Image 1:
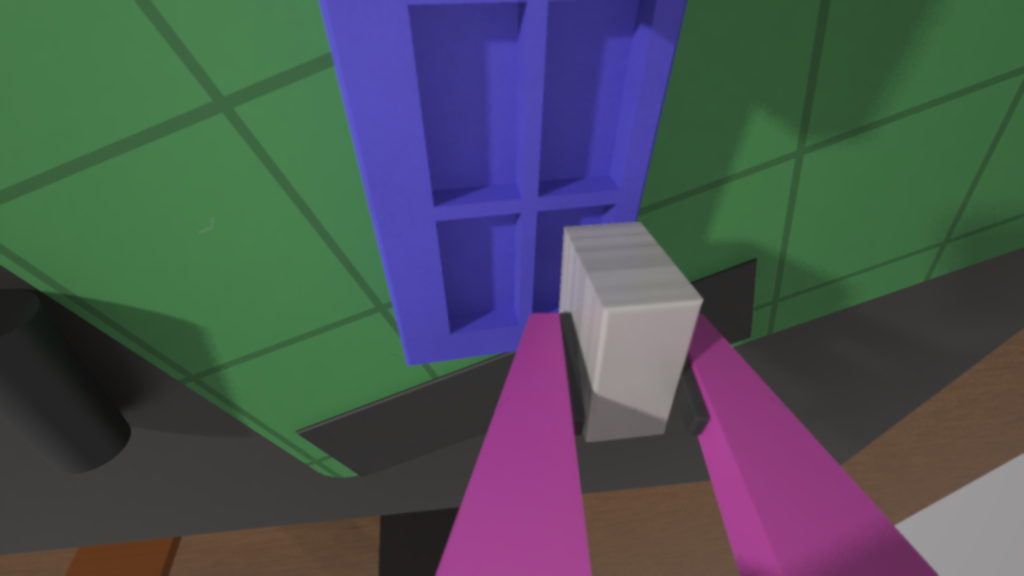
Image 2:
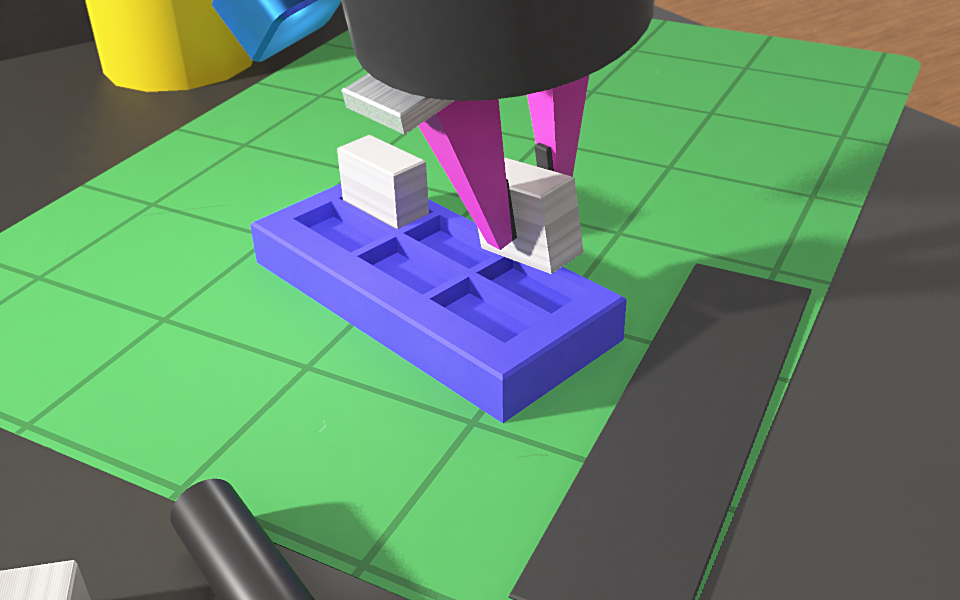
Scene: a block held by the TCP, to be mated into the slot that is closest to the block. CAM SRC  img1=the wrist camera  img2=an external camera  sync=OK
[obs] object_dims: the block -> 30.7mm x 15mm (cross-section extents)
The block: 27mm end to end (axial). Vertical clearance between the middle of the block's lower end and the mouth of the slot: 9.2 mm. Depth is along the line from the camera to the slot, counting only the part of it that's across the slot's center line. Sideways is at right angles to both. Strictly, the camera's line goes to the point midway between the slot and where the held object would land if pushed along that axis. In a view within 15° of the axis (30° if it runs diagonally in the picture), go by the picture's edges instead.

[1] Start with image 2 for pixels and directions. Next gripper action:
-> Swing the block's back end 8 degrees to the right and 2 degrees nearer to the camera, pivoting on its leading end. Move the block 3.1 mm nearer to the camera. Then guide it straight in.

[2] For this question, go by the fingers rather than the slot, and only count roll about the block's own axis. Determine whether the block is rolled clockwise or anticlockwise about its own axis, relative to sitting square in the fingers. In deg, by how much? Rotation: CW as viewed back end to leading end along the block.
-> anticlockwise, 1 degree
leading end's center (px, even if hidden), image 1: (594, 287)
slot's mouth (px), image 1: (570, 269)
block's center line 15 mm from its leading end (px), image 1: (616, 333)
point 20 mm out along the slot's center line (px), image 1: (598, 332)
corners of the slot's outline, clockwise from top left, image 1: (537, 211), (617, 203), (596, 315), (531, 323)
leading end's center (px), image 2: (531, 251)
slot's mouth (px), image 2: (531, 281)
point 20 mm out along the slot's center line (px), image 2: (531, 227)
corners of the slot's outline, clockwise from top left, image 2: (475, 272), (512, 251), (588, 290), (551, 313)
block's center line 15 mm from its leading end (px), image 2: (525, 210)
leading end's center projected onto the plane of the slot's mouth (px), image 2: (531, 276)
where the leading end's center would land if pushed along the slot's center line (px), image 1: (581, 261)

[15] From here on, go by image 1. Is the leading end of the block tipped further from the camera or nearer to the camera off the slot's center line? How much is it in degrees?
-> further, 8 degrees

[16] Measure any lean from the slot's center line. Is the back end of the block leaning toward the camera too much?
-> Yes

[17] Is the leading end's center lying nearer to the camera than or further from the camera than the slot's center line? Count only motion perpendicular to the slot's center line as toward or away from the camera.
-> nearer
